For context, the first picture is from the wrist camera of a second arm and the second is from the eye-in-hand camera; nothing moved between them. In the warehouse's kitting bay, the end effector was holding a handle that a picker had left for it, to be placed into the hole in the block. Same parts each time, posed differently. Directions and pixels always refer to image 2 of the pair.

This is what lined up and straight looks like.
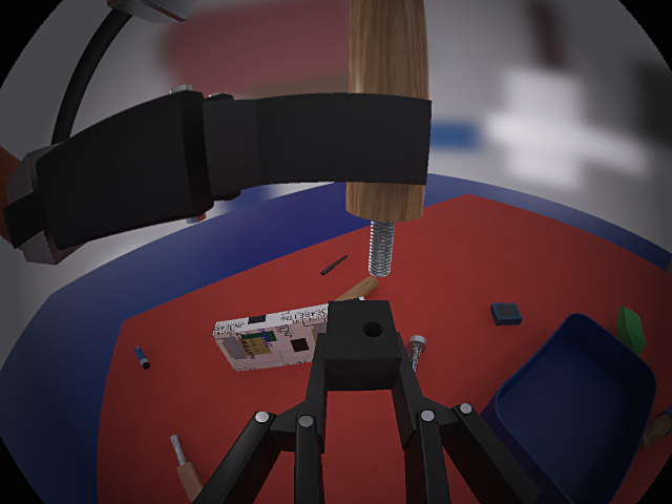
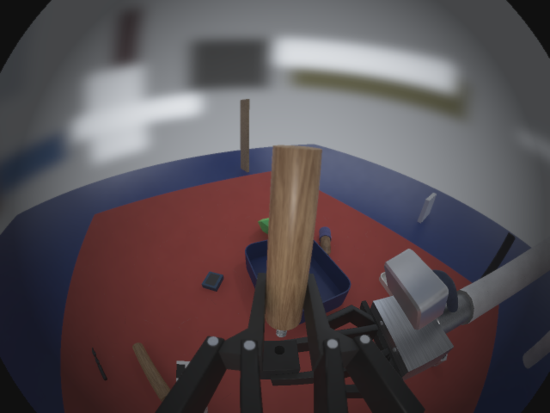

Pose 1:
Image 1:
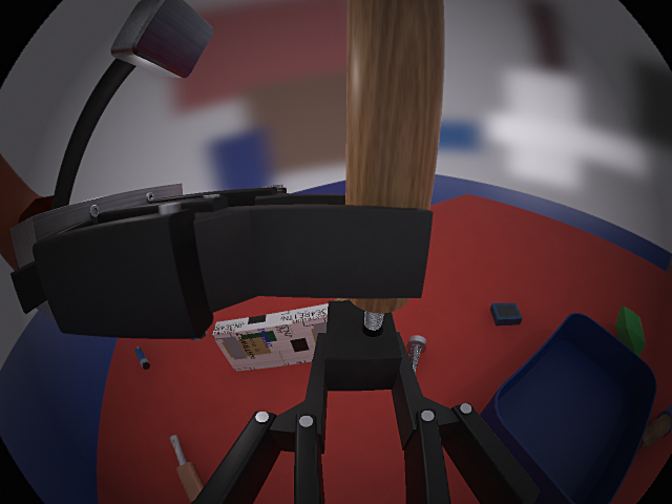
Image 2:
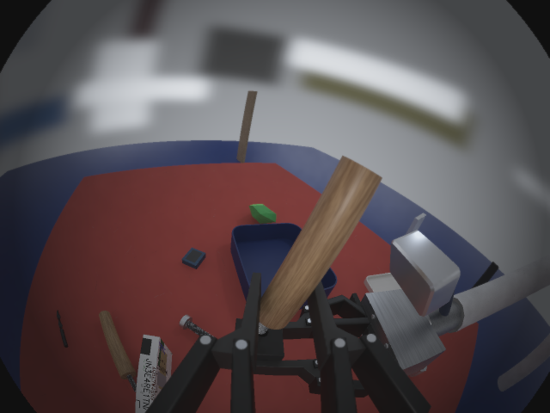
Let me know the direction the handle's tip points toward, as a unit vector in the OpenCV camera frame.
[-0.39, 0.84, 0.38]

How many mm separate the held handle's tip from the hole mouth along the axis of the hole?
2.0 mm
